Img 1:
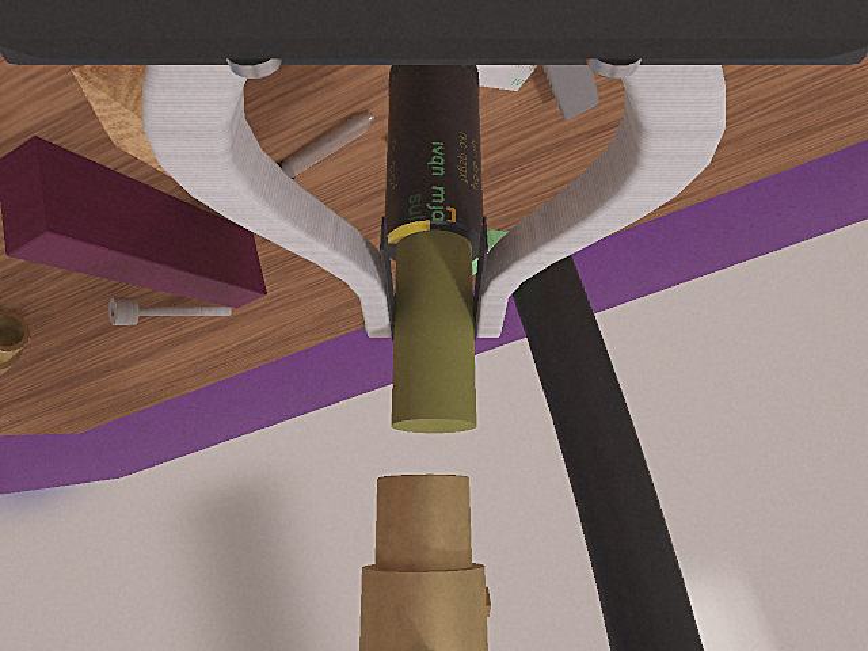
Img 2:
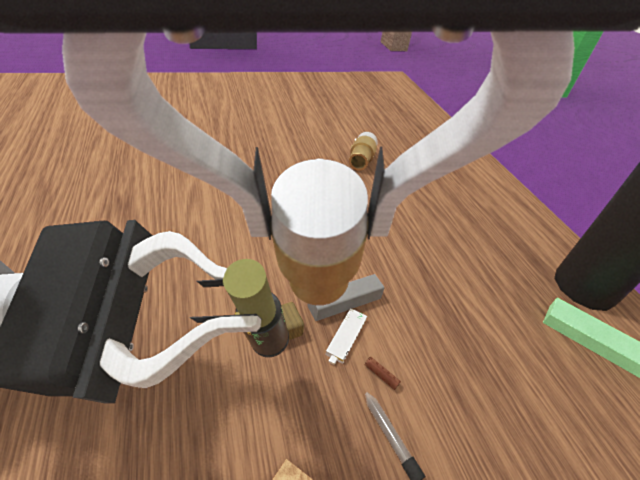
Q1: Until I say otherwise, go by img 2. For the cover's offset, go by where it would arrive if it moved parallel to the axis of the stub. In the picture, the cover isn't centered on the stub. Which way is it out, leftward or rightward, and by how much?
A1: Rightward, 30.8 mm
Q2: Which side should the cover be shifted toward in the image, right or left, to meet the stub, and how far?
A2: Left, 30.8 mm
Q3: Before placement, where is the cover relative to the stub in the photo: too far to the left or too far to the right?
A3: It's too far to the right.
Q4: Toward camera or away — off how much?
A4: 11.3 mm toward the camera.
